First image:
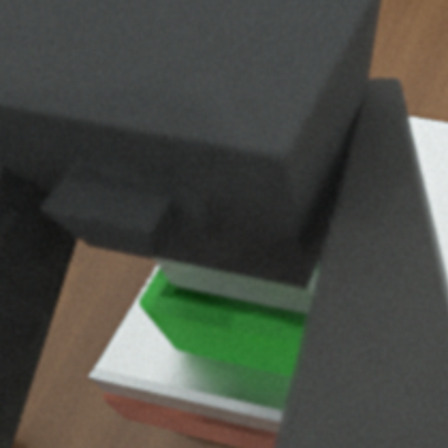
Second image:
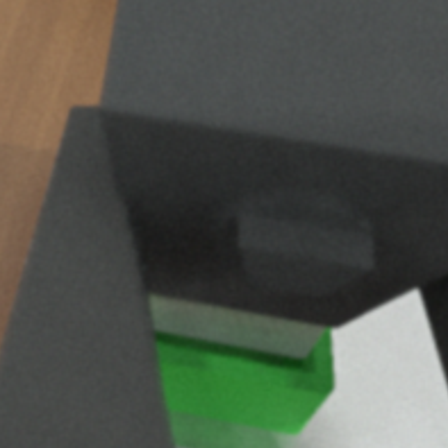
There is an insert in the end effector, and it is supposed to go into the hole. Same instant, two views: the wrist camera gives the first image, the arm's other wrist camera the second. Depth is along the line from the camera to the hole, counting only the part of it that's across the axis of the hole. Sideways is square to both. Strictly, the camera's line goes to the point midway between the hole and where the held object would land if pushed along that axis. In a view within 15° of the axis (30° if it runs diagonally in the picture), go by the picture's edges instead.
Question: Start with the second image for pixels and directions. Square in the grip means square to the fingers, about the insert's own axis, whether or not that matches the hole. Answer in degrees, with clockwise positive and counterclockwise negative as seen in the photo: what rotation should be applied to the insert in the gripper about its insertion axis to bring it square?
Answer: -13°
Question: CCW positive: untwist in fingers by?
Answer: +13°
